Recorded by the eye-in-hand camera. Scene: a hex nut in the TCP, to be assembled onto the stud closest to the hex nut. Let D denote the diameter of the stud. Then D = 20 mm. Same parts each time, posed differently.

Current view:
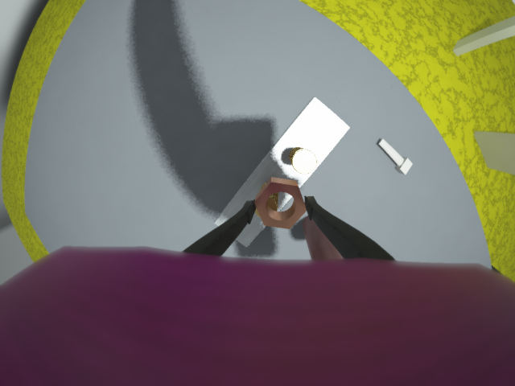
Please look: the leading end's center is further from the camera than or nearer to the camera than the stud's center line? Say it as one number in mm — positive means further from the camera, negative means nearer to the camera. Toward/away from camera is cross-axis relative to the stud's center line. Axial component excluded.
-10.6

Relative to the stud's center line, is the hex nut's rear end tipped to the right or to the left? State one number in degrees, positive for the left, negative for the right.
-2.4

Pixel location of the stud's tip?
x=265, y=208

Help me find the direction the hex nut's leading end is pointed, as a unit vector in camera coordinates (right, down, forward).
[0.08, -0.27, 0.96]

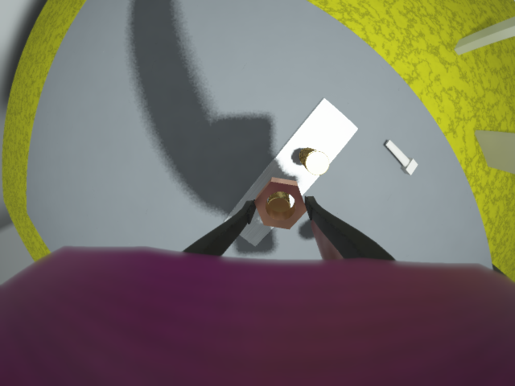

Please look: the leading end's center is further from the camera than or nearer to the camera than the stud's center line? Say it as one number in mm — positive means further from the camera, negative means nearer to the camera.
-10.1

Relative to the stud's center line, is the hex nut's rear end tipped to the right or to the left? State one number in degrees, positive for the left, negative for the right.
0.0

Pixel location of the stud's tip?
x=278, y=208

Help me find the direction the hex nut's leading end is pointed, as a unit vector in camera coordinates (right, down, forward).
[0.12, -0.25, 0.96]

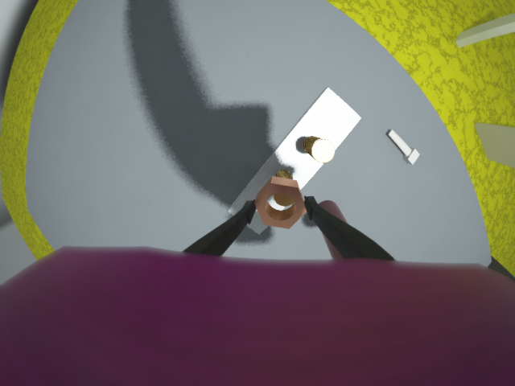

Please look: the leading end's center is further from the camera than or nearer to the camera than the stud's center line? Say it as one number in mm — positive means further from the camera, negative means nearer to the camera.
-2.4

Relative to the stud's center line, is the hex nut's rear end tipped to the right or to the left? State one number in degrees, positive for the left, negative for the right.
1.2

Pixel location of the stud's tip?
x=284, y=195

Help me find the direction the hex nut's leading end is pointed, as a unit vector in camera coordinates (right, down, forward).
[0.13, -0.35, 0.93]

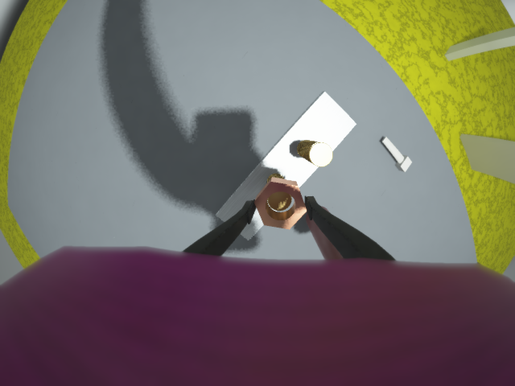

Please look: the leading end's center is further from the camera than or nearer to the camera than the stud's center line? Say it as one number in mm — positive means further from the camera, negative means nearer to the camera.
-1.6

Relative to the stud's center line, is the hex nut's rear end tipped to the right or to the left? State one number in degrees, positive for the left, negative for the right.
4.1

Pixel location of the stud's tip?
x=279, y=199

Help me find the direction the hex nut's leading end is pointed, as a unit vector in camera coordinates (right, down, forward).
[0.12, -0.25, 0.96]

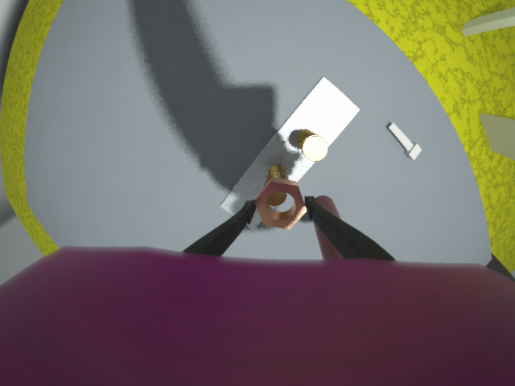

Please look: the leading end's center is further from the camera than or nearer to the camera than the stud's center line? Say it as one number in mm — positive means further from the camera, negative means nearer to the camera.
0.9

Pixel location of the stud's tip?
x=274, y=195

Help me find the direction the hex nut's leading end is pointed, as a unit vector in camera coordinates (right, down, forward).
[0.12, -0.25, 0.96]

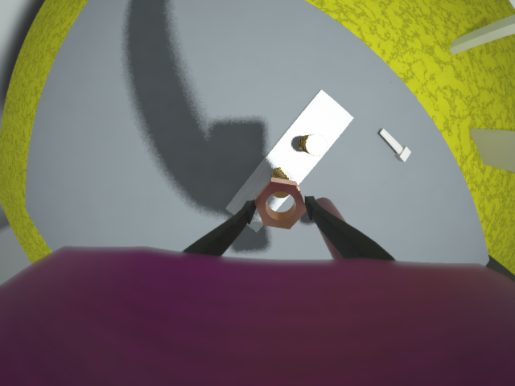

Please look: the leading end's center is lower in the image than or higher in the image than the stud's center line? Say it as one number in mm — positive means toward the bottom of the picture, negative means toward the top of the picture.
3.8

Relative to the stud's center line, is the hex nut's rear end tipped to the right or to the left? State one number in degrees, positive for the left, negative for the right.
0.4

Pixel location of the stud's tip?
x=281, y=187

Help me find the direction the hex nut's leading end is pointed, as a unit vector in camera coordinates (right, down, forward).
[0.11, -0.24, 0.96]
